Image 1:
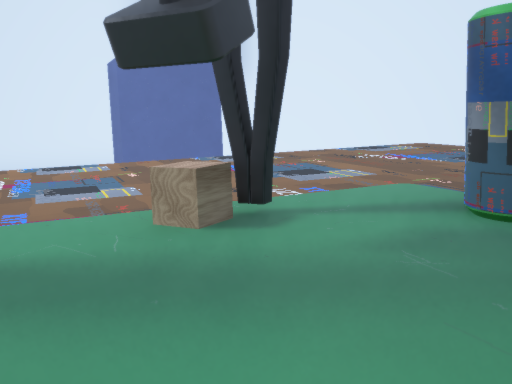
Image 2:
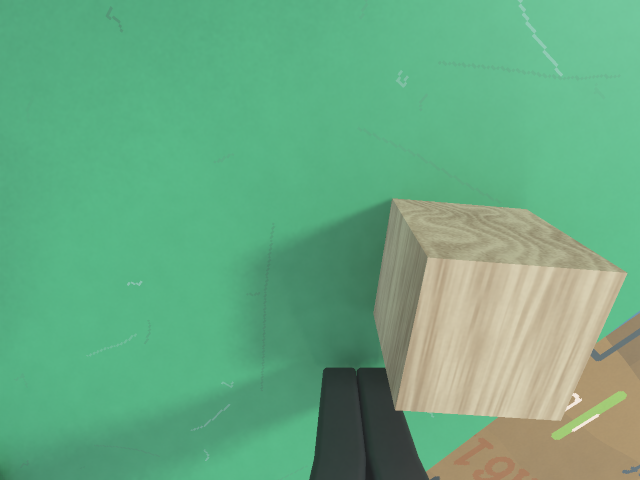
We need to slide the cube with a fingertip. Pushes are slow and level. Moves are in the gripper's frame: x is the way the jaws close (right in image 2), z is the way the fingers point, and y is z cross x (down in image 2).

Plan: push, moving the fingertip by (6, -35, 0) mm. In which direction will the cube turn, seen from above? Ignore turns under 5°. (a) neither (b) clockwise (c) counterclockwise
b

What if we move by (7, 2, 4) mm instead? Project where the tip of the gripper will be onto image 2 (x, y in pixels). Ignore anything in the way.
(379, 378)
